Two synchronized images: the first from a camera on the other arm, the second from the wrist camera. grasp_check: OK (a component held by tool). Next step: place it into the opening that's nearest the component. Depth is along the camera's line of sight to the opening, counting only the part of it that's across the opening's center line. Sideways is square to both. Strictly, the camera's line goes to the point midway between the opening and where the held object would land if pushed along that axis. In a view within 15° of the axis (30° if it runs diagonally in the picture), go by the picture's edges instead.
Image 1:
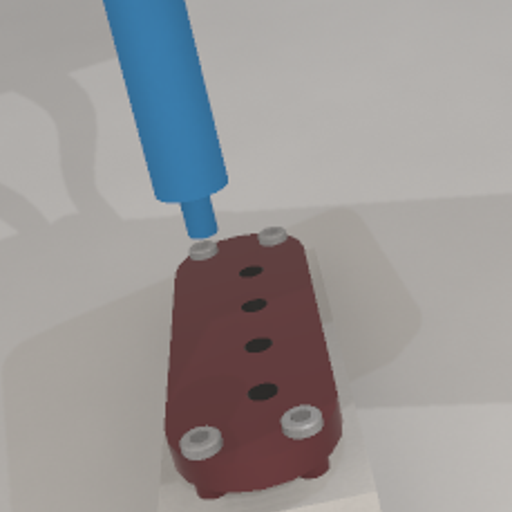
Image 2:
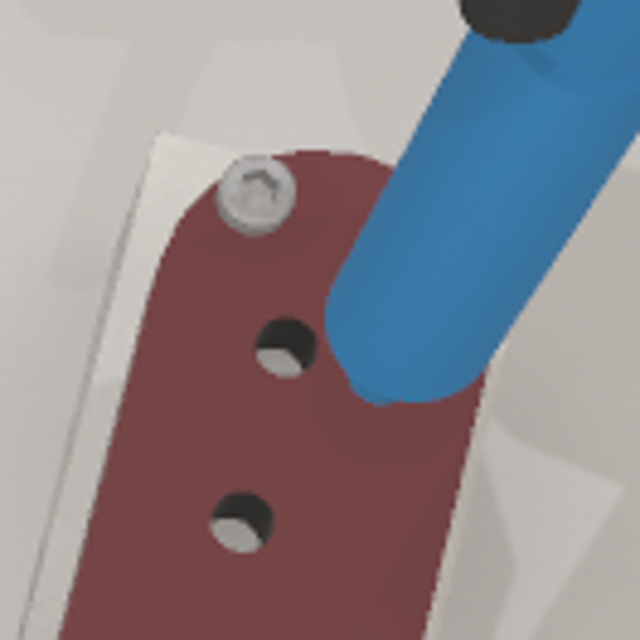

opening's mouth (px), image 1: (258, 345)
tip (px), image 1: (203, 233)
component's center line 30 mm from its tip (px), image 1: (148, 18)
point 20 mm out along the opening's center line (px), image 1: (230, 227)
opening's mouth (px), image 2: (242, 521)
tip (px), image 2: (380, 373)
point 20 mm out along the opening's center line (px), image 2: (310, 396)
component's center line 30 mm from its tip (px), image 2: (537, 108)
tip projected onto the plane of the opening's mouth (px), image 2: (301, 507)
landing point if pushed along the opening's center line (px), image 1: (235, 356)

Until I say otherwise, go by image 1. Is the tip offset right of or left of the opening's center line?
left

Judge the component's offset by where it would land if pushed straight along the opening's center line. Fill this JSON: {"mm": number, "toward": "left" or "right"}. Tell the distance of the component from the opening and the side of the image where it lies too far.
{"mm": 3.9, "toward": "left"}

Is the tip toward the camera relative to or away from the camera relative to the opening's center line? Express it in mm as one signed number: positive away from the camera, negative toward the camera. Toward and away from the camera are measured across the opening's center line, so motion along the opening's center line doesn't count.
-1.8

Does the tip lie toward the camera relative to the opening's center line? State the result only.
yes

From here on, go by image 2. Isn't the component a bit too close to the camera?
No

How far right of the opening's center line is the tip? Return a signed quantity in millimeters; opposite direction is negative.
+3.1
